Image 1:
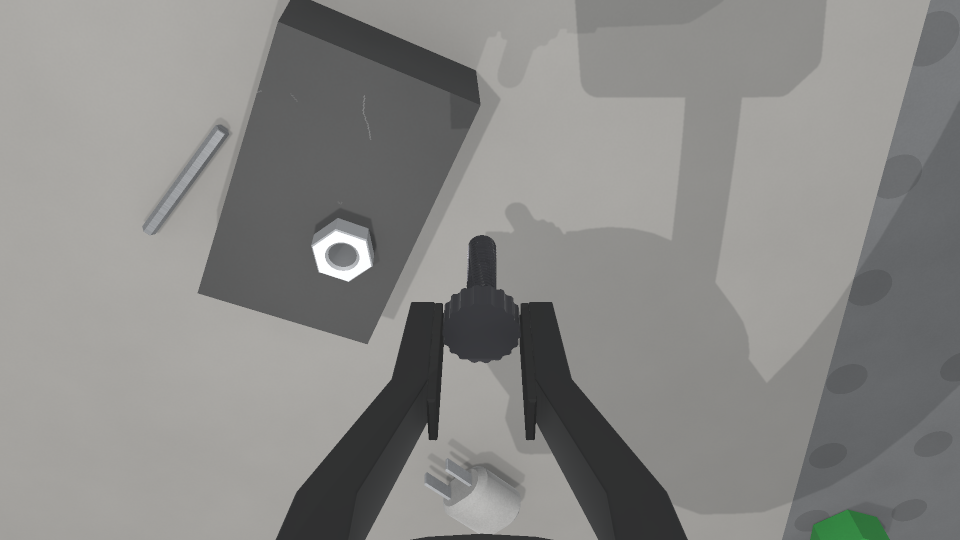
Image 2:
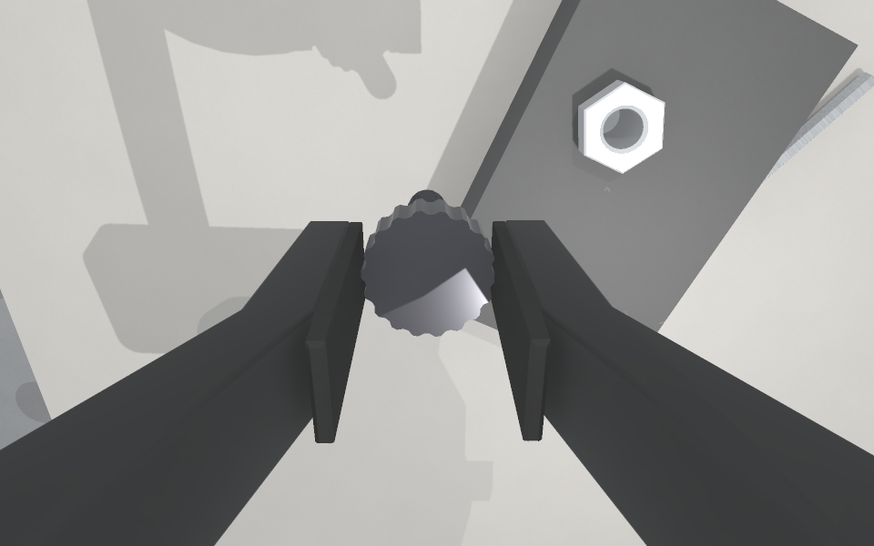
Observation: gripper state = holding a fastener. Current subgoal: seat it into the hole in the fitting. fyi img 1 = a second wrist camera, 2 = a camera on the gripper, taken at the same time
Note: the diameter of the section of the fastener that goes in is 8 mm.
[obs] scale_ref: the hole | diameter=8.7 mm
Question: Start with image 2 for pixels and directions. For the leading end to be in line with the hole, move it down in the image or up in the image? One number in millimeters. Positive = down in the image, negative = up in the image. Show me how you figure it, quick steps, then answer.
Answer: Leading end at [427, 208], hole at [624, 129]
Gap along the axis ≈ 16.7 mm
Pushed straight in, it lands at [430, 187]
Its miss has a component of 59.2 px down in the image
Scale that way ≈ 4.49 px/mm
Offset = 59.2 / 4.49 = 13.2 mm
So: -13.2

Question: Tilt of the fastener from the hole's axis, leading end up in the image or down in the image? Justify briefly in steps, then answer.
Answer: Leading end at [427, 208]
30 mm back along its center line: [428, 258]
If it were straight, that would be at [417, 264]
The difference has a component of 5.5 px up in the image
At about 6.05 px/mm, that's 5.5 / 6.05 = 0.9 mm
Its back end leans asin(0.9 / 30) = 2° that way, so its leading end points down in the image
So: Down

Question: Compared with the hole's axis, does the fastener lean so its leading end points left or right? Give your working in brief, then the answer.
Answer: Leading end at [427, 208]
30 mm back along its center line: [428, 258]
If it were straight, that would be at [417, 264]
The difference has a component of 11.3 px right
At about 6.5 px/mm, that's 11.3 / 6.5 = 1.7 mm
Its back end leans asin(1.7 / 30) = 3° that way, so its leading end points left
So: Left
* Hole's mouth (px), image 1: [342, 256]
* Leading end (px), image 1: [482, 246]
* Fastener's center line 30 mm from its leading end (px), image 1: [481, 314]
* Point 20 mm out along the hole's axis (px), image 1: [335, 295]
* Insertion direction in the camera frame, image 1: [-0.05, -0.58, 0.82]
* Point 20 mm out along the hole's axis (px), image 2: [652, 147]
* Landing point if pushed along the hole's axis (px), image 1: [479, 215]

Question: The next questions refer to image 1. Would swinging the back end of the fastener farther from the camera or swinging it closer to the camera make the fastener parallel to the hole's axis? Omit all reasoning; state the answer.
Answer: Closer

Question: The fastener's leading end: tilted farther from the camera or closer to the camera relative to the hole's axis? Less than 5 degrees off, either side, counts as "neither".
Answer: neither

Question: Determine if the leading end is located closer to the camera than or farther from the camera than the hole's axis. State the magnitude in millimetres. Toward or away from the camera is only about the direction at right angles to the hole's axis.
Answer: Closer, 17.2 mm

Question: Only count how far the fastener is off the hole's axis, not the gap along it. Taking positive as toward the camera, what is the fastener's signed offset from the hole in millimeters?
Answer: +17.2 mm
